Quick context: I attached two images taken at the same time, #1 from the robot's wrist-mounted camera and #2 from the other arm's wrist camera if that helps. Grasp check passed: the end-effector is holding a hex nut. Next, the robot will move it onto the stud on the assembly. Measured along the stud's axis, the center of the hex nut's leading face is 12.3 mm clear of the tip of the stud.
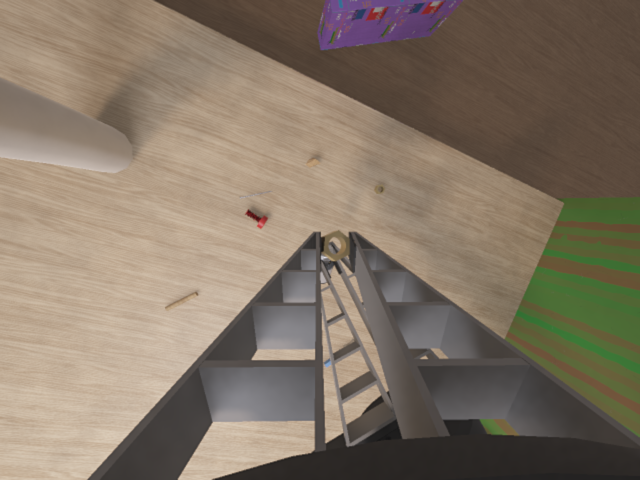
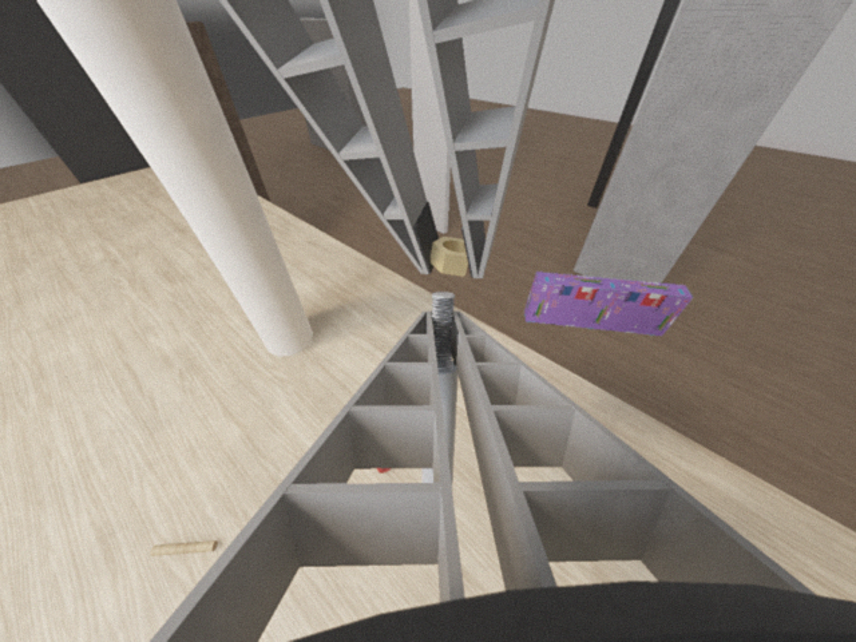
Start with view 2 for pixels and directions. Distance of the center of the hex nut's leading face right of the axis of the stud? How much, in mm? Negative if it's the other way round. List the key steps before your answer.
Leading end at [451, 265], stud at [443, 294]
Gap along the axis ≈ 12.3 mm
Pushed straight on, it lands at [450, 295]
Its miss has a component of 7.4 px right
Scale that way ≈ 2.36 px/mm
Offset = 7.4 / 2.36 = 3.1 mm
Answer: 3.1

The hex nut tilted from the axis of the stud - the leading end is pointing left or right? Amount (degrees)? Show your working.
Leading end at [451, 265]
10 mm back along its center line: [456, 242]
If it were straight, that would be at [452, 240]
The difference has a component of 3.9 px right
At about 2.54 px/mm, that's 3.9 / 2.54 = 1.5 mm
Its rear end leans asin(1.5 / 10) = 9° that way, so its leading end points left
Answer: Left, 9°

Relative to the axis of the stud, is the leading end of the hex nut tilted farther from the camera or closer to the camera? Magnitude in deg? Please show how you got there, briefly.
If it were straight, the hex nut would be seen about 83° from end-on
It's seen about 64° from end-on
Its rear end leans 83 - 64 = 19° closer to the camera, so its leading end points farther from the camera
Answer: Farther, 19°

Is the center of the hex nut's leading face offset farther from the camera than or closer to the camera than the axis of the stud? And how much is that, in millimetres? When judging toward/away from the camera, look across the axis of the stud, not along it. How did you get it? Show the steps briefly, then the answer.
View 2: leading end at [451, 265], stud at [443, 294]
View 1: leading end at [332, 245], stud at [326, 250]
Let g be the gap along the axis, d the offset away from view 2's camera, and s the offset to the right in view 2
s ≈ 3.1 mm
In view 2 it looks 11.8 mm out along the axis: 0.98 g + 0.21 d = 11.8
In view 1 it looks 3.8 mm out along the axis: 0.26 g + 0.84 d + 0.48 s = 3.8
Solving: g = 12.3 mm, d = -1.0 mm
Answer: Closer, 1.0 mm
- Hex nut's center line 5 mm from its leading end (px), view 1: [335, 245]
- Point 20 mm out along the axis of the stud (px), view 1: [327, 242]
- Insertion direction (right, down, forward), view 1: [-0.01, 0.30, 0.95]
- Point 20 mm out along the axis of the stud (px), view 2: [444, 246]
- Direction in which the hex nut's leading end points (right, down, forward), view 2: [-0.15, 0.78, 0.61]
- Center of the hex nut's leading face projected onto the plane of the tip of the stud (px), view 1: [331, 250]

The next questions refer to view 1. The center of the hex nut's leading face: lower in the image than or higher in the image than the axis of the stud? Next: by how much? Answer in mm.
Higher, 0.2 mm

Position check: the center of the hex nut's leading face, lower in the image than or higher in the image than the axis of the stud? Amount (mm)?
Higher, 0.2 mm

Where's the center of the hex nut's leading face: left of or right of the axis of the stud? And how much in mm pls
Right, 3.3 mm
